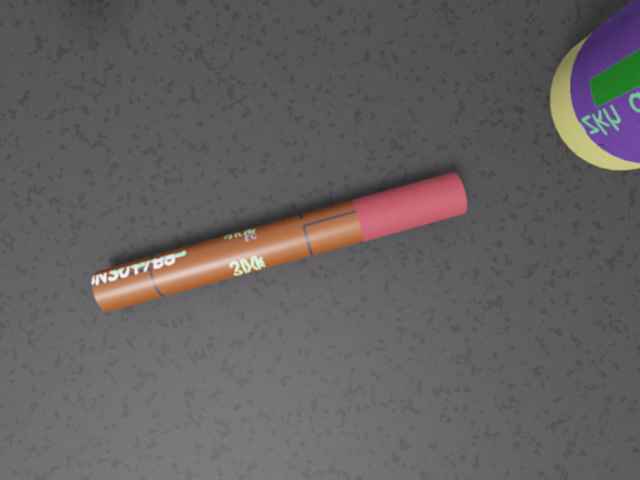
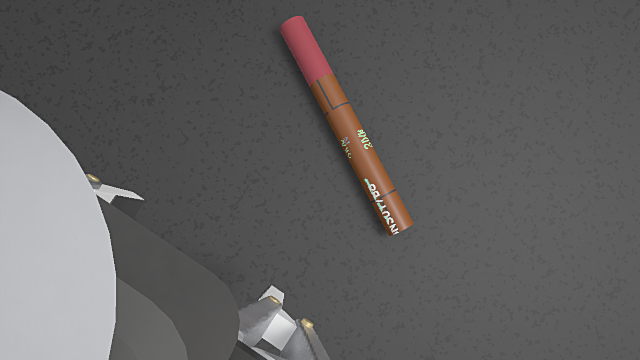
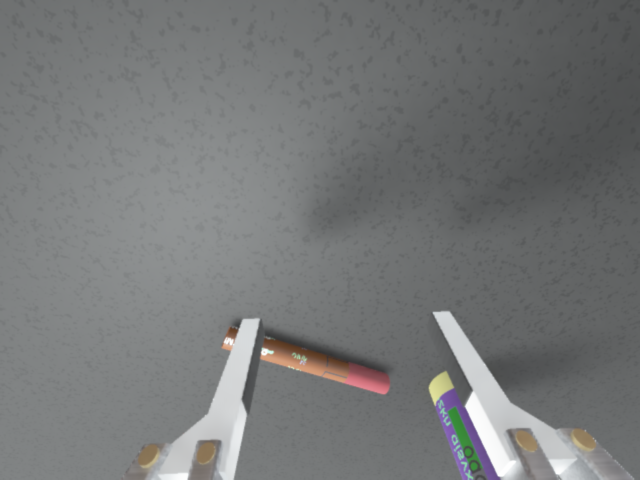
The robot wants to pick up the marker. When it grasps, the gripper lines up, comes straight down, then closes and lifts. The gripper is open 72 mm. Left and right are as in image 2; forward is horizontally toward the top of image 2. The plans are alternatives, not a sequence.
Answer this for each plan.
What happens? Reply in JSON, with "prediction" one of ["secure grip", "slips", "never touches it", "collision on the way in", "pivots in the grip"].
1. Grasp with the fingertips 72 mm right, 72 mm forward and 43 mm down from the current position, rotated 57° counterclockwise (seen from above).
{"prediction": "slips"}
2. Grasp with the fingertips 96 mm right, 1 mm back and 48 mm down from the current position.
{"prediction": "never touches it"}
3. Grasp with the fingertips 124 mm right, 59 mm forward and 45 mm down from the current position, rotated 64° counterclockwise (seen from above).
{"prediction": "collision on the way in"}
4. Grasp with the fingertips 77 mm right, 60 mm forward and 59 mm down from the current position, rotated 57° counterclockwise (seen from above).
{"prediction": "collision on the way in"}
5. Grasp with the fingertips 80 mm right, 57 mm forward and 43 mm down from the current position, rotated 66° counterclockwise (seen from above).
{"prediction": "slips"}
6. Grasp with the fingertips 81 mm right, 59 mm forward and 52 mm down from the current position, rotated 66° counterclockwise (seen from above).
{"prediction": "secure grip"}
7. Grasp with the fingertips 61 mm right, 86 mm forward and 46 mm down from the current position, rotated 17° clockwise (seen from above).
{"prediction": "collision on the way in"}
